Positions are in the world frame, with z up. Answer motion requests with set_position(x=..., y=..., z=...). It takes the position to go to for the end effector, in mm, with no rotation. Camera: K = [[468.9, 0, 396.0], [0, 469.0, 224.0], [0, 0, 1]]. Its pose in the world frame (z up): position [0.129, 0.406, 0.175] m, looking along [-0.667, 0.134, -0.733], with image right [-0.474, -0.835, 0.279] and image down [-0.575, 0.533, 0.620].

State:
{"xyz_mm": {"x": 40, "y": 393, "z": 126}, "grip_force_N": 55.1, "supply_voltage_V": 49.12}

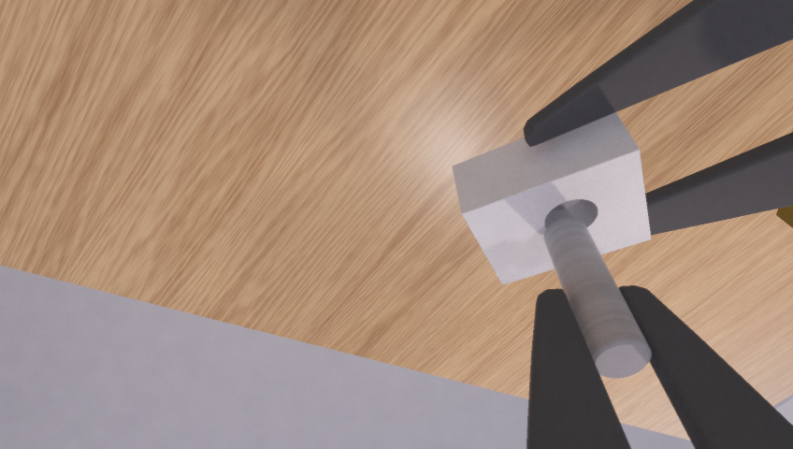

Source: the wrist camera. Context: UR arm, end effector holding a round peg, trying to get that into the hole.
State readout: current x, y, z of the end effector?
{"x": 40, "y": 393, "z": 126}

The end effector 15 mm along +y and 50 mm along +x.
set_position(x=90, y=408, z=126)
